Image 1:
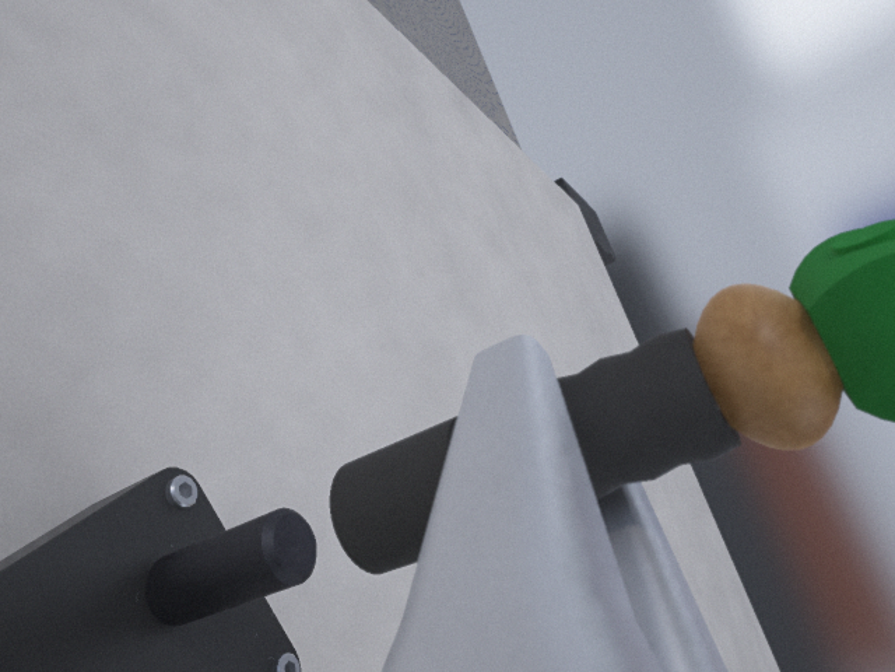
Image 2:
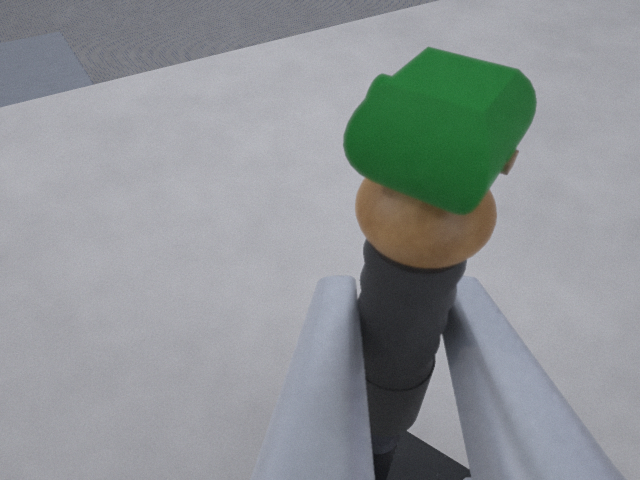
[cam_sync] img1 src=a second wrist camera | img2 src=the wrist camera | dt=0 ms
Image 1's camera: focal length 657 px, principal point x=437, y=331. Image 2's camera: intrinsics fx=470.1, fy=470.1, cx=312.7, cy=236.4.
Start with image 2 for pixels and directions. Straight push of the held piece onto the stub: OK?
Yes. It's lined up and straight, so slide it straight on.
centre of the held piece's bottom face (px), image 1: x=366, y=516
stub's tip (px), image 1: x=296, y=543
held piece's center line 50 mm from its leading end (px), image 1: x=702, y=389
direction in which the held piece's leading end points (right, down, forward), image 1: [-0.82, 0.41, 0.40]
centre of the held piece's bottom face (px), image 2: x=382, y=400
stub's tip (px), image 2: x=376, y=427
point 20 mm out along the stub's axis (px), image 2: x=384, y=387
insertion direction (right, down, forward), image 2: [0.00, 0.71, 0.70]
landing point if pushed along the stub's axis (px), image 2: x=376, y=427
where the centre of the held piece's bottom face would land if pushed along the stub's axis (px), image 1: x=296, y=543
